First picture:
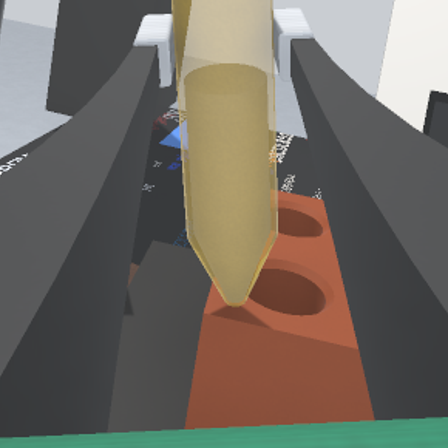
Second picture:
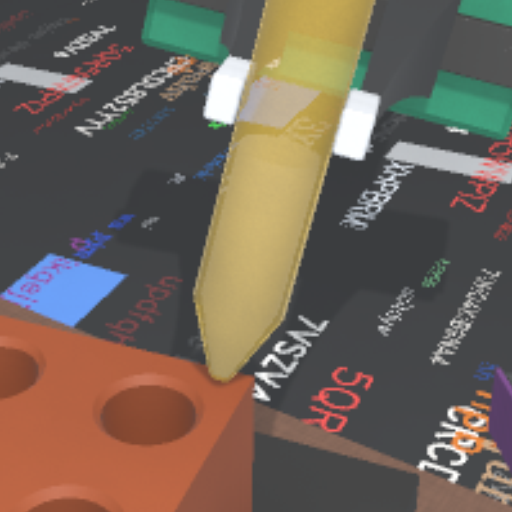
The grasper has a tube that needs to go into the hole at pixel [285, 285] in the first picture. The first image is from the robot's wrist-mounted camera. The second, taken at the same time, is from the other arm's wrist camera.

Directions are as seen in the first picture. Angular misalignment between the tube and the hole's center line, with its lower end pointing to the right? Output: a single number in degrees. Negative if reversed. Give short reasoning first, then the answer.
Lower end at (235, 298)
50 mm back along its center line: (227, 122)
If it were straight, that would be at (266, 112)
The difference has a component of 34.6 px to the left
At about 4.1 px/mm, that's 34.6 / 4.1 = 8.4 mm
Its upper end leans asin(8.4 / 50) = 10° that way, so its lower end points to the right
So: 10
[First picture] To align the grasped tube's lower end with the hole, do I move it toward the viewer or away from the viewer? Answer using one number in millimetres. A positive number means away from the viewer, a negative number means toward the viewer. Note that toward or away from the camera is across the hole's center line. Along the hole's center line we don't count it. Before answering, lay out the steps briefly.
The first picture: lower end at (235, 298), hole at (285, 285)
The second picture: lower end at (220, 374), hole at (148, 408)
Let g be the gap along the axis, d the offset away from the first picture's camera, and s the offset to the right in the first picture
s ≈ -12.5 mm
In the first picture it looks -6.1 mm out along the axis: 0.87 g + 0.49 d + 0.02 s = -6.1
In the second picture it looks 7.6 mm out along the axis: 0.78 g - 0.56 d + 0.28 s = 7.6
Solving: g = 2.5 mm, d = -16.4 mm
So: 16.4
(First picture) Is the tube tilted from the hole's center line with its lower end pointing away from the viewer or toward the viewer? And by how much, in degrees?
Away, 11 degrees
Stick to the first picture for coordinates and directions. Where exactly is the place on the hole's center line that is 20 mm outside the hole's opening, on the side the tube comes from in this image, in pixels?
(297, 217)
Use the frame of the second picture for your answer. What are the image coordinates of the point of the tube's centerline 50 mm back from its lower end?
(268, 195)
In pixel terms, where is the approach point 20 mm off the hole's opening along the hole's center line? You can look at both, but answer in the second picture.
(145, 341)
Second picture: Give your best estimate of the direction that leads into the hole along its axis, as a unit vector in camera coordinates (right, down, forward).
[0.04, 0.87, 0.49]
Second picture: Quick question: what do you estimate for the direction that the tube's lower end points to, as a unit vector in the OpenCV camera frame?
[-0.19, 0.89, 0.41]
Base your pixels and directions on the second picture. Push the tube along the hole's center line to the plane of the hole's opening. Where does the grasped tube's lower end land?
(220, 382)
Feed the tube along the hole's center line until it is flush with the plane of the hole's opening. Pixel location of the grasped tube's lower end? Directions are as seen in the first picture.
(233, 307)
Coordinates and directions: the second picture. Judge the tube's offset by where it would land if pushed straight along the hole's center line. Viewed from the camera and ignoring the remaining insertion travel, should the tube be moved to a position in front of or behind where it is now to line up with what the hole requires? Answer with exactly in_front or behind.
in_front
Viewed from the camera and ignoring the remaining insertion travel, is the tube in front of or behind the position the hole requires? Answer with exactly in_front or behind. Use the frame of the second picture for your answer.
behind
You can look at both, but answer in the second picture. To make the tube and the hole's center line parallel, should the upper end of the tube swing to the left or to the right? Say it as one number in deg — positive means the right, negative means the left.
-13
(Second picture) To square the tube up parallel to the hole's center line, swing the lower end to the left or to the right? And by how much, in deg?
Right, 13 degrees
